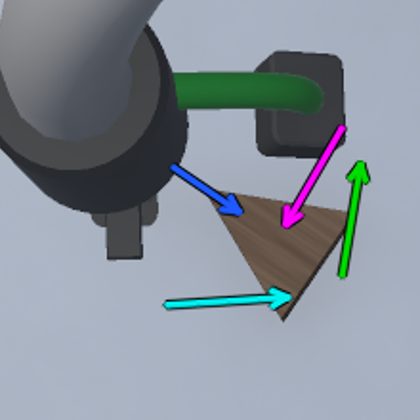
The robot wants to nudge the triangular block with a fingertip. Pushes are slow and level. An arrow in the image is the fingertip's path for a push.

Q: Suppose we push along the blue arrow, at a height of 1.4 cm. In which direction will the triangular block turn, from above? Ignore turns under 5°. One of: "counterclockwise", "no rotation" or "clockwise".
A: no rotation
